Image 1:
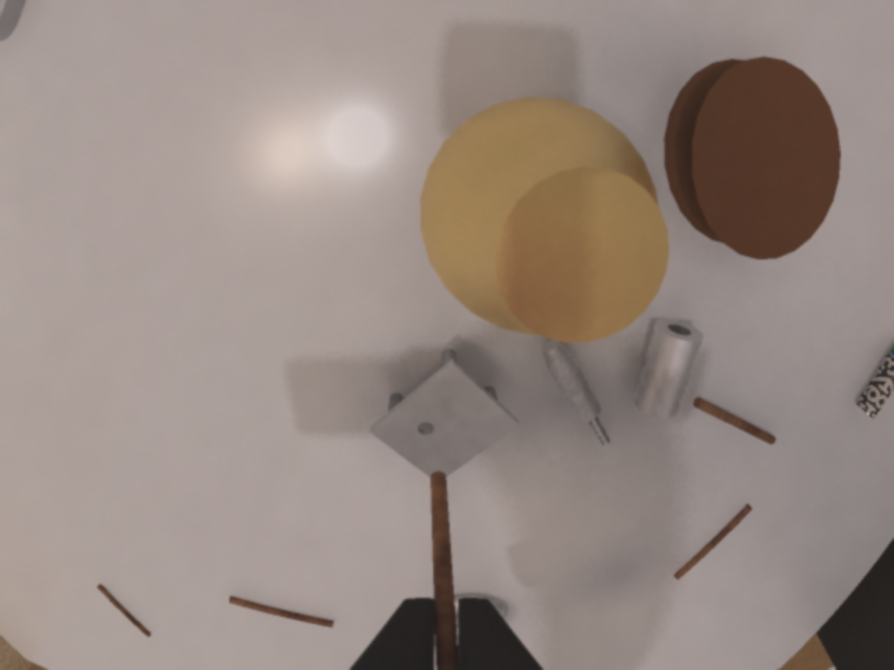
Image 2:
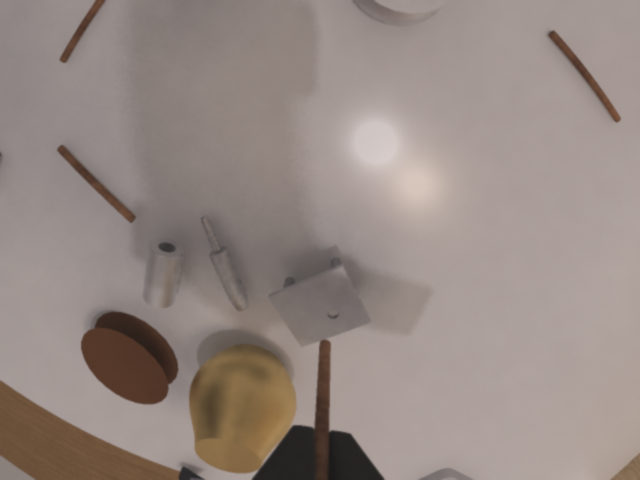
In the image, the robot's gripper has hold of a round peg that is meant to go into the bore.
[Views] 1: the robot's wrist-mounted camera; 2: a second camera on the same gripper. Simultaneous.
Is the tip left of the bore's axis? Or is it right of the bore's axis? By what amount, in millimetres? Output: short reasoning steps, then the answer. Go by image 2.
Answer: Tip at [325, 343], bore at [333, 314]
Gap along the axis ≈ 22.0 mm
Pushed straight in, it lands at [326, 312]
Its miss has a component of 6.9 px left
Scale that way ≈ 2.23 px/mm
Offset = 6.9 / 2.23 = 3.1 mm
=> Left, 3.1 mm
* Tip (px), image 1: [438, 476]
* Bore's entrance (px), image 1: [425, 428]
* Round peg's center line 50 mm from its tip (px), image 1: [446, 635]
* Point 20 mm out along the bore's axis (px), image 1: [426, 471]
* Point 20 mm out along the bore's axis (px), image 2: [332, 342]
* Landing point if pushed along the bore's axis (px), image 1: [436, 429]
